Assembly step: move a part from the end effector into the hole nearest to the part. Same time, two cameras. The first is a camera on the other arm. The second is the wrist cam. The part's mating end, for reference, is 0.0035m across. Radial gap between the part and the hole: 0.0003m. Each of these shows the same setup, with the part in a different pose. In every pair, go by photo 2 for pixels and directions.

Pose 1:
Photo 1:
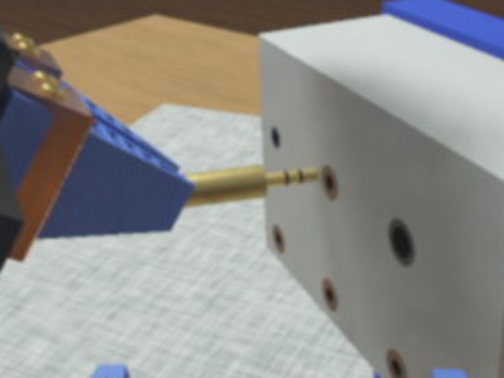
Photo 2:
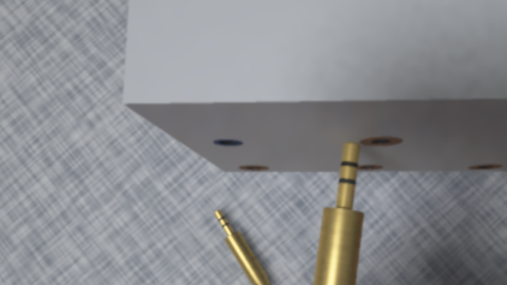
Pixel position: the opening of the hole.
(380, 141)
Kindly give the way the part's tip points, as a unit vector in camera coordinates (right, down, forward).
[0.14, -0.98, 0.14]

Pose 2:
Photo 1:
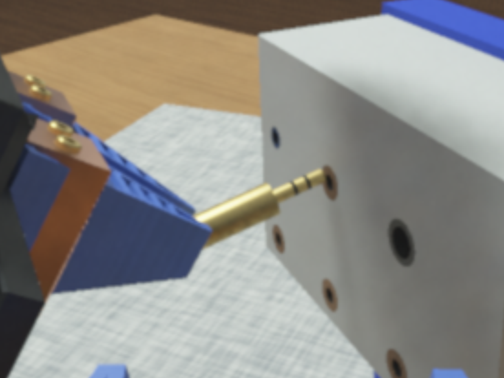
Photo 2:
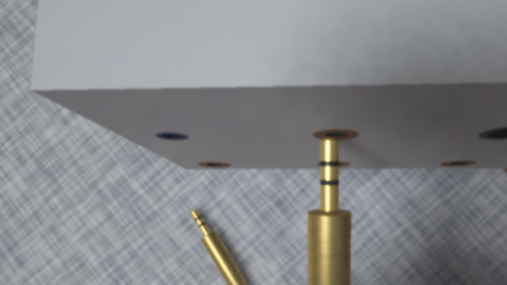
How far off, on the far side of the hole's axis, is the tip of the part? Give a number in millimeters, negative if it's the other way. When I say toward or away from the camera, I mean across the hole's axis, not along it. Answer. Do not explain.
-2
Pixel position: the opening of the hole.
(335, 134)
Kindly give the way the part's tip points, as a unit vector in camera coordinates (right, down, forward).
[-0.01, -0.99, -0.11]

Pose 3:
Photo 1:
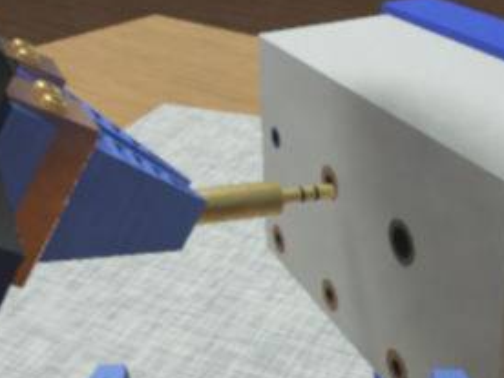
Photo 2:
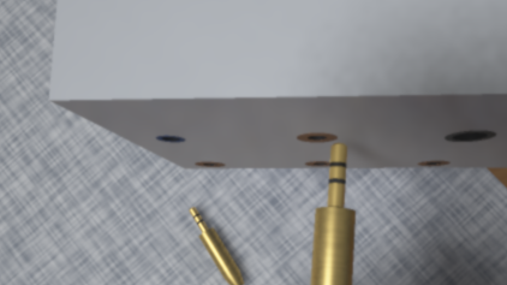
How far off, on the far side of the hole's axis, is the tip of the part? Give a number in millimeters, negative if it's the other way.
0
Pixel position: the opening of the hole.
(317, 137)
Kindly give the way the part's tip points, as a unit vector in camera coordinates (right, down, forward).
[0.07, -0.98, 0.20]
